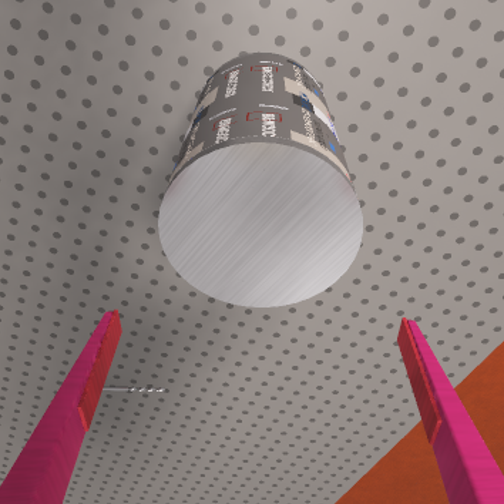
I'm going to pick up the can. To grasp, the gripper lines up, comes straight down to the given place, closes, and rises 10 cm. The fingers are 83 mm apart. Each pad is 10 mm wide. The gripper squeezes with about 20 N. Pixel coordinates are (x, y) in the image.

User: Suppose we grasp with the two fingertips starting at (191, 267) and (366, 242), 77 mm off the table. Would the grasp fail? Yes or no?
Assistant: Yes
